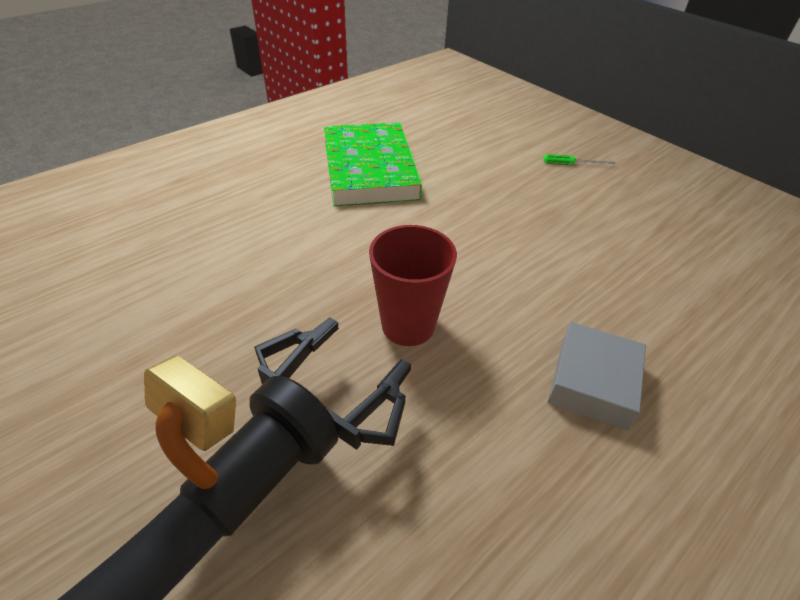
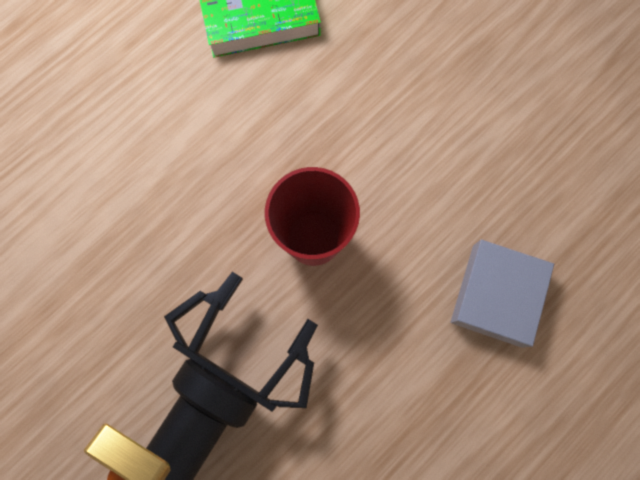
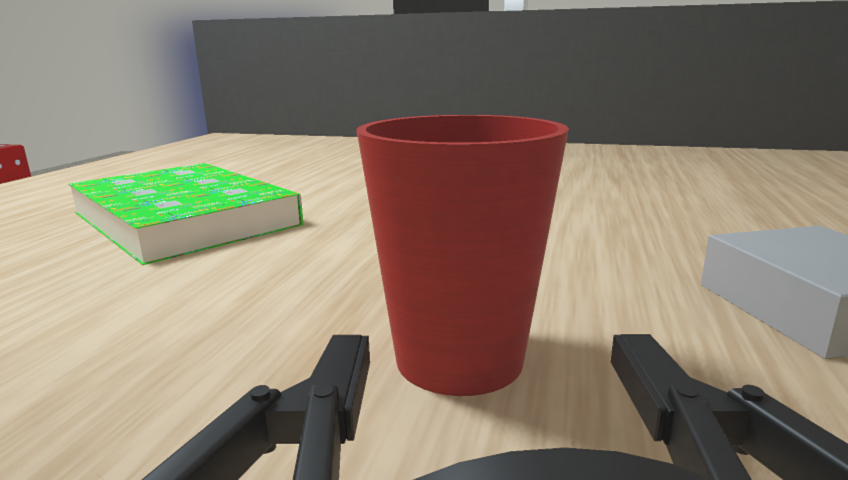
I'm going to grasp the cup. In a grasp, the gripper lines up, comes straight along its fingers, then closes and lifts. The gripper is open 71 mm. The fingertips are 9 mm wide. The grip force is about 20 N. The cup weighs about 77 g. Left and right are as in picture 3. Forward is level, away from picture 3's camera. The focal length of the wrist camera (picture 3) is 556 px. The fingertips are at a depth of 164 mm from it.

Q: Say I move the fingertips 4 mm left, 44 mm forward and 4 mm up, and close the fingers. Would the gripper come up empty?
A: Yes
